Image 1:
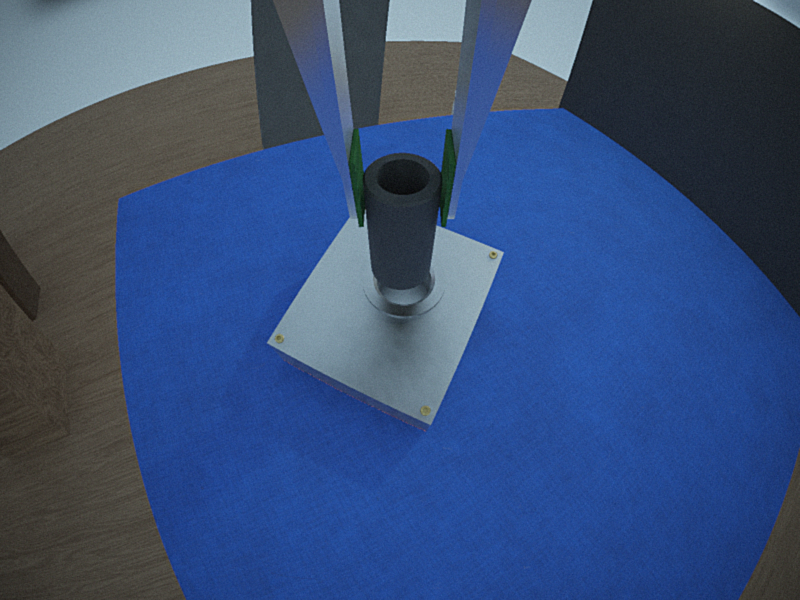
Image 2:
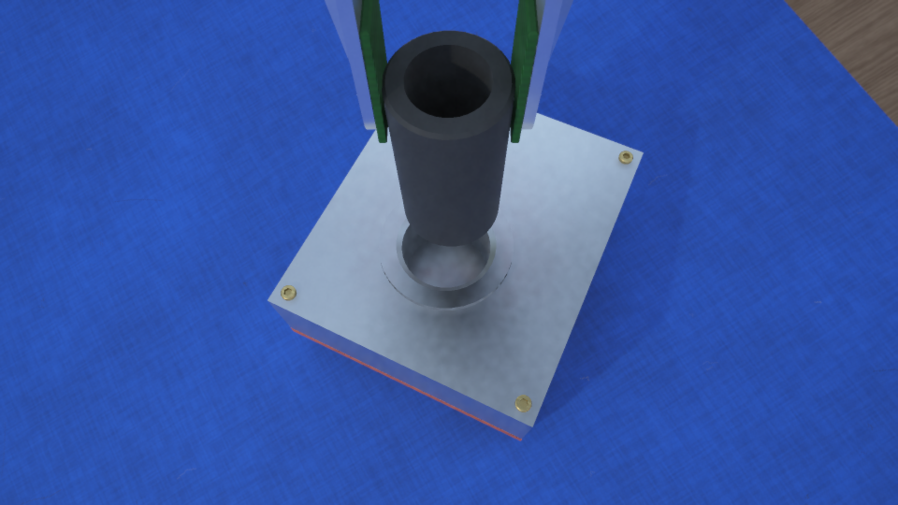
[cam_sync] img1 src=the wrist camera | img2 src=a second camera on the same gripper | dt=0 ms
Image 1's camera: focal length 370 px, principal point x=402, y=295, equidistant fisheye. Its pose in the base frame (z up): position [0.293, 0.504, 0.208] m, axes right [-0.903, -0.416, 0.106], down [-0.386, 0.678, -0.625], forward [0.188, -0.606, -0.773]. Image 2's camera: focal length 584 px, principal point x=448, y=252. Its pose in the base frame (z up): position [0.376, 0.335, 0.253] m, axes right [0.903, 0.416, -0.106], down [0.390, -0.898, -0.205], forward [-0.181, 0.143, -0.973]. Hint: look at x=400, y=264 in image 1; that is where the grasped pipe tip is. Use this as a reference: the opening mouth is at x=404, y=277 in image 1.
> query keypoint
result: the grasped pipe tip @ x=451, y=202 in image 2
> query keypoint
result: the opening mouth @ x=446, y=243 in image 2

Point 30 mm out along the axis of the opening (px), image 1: x=404, y=248
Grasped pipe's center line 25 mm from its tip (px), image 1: x=401, y=234
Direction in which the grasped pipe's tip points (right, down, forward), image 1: [-0.02, 0.48, 0.88]
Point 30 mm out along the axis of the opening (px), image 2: x=444, y=203
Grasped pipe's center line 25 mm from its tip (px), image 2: x=450, y=163
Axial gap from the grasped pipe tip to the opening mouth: 22.3 mm
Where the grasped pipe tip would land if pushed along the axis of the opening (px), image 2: x=451, y=232
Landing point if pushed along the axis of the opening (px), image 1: x=400, y=284
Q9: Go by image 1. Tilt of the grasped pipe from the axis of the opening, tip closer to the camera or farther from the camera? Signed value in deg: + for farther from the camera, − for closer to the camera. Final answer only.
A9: -2
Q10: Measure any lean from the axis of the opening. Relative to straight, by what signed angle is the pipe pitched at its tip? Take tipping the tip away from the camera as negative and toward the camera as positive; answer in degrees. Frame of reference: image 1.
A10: +2°
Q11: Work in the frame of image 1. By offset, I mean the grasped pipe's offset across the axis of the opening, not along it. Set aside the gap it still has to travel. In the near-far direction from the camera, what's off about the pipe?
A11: It's too near the camera.
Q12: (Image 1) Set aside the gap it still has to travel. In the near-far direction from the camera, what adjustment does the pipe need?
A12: Move it farther from the camera.
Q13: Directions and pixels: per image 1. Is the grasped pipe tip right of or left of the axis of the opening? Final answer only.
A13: Left
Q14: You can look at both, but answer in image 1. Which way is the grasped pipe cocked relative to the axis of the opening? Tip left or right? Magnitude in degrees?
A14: 0°
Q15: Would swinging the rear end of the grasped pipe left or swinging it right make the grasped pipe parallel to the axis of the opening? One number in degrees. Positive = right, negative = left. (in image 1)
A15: 0
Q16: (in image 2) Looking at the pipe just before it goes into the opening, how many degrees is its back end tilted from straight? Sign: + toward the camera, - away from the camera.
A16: +2°
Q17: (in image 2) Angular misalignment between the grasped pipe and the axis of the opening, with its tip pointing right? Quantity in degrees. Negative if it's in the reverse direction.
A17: 1
